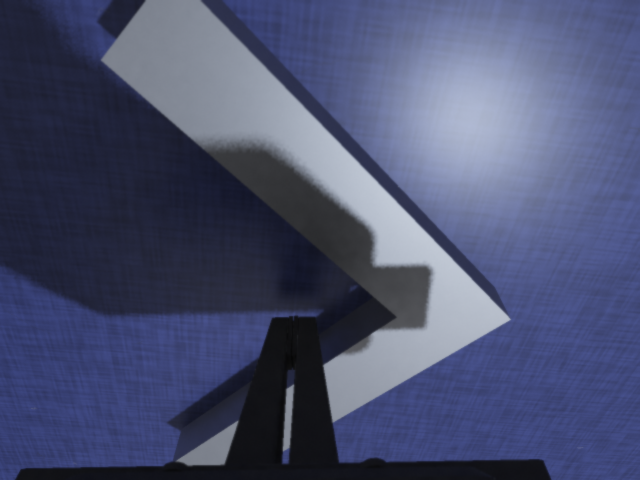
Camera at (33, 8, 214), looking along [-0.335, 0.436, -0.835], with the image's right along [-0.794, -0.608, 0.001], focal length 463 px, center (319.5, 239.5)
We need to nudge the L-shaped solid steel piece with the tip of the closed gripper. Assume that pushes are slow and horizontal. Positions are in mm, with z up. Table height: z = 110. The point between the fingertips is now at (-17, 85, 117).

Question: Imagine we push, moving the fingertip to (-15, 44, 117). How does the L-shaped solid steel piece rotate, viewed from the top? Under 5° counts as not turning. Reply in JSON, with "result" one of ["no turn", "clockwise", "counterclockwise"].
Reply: {"result": "no turn"}

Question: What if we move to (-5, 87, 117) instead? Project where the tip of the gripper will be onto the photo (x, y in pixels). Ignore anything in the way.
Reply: (255, 308)

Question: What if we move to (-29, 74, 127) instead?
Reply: (353, 347)

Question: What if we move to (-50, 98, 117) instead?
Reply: (353, 391)

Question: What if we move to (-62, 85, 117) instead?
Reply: (409, 386)
